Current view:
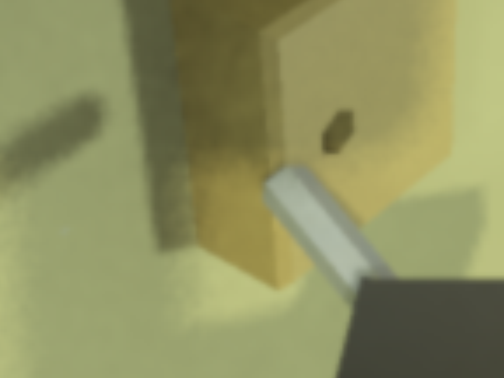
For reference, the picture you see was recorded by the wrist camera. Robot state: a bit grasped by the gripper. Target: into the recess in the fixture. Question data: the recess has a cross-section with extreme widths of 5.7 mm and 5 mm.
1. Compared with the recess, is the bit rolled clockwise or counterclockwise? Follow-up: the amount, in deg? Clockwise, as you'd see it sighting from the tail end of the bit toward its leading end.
Hard to tell from this view: somewhere between 19° clockwise and 11° counterclockwise. I'd look again from closer, or from another side.
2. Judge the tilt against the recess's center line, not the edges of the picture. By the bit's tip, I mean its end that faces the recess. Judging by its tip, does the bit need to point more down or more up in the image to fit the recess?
down
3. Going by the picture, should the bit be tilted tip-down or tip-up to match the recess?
tip-down
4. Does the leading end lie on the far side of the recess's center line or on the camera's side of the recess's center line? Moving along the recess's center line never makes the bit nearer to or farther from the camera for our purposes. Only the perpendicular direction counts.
camera's side
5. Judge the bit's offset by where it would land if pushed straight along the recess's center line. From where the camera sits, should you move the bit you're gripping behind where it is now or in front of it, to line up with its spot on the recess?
Behind
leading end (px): (281, 180)
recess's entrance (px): (338, 132)
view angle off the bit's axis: 64°
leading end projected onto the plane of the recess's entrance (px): (254, 165)
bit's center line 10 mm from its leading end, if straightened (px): (364, 224)
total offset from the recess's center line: 12.8 mm
